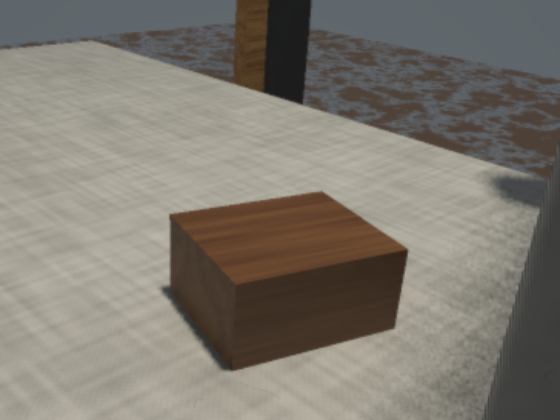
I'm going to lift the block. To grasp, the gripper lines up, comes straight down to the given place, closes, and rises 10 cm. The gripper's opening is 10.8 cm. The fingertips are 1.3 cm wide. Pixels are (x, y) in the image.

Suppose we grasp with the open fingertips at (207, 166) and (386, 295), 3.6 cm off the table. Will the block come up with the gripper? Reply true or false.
false
